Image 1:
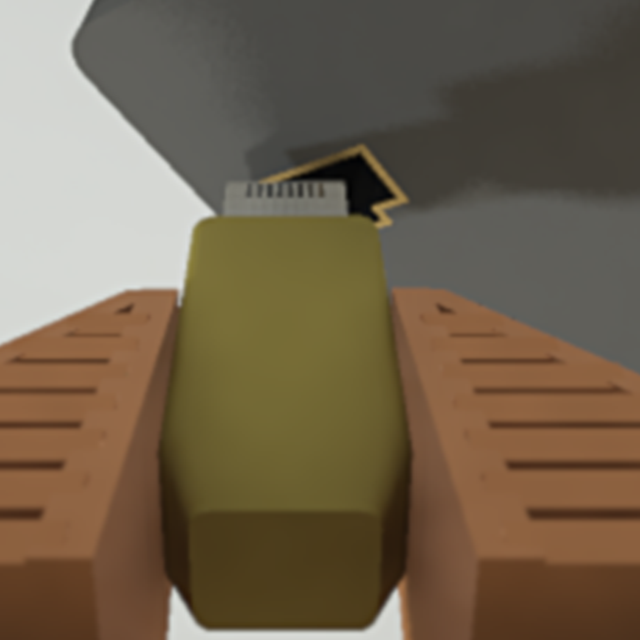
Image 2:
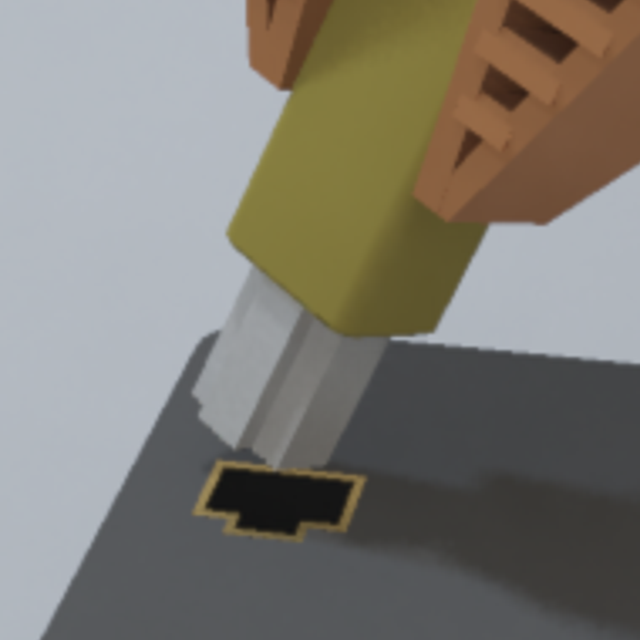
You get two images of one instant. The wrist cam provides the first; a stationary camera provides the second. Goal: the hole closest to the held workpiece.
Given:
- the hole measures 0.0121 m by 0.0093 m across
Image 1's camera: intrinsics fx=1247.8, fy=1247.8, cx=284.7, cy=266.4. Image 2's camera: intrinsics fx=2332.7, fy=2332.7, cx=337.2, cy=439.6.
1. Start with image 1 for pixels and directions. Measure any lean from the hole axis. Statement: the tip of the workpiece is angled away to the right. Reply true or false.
false
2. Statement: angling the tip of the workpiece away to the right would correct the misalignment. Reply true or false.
true
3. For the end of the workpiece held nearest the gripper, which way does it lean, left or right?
right
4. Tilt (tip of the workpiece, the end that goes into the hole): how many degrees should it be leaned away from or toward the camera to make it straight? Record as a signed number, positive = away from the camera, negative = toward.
-25.2°
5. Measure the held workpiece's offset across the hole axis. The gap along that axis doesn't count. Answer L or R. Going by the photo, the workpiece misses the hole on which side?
L
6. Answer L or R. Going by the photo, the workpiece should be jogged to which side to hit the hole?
R
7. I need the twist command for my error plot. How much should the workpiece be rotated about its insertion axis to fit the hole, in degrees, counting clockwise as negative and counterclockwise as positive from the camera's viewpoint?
33.5°
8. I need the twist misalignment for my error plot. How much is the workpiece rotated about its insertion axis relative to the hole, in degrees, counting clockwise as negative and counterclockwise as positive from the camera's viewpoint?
-33.5°
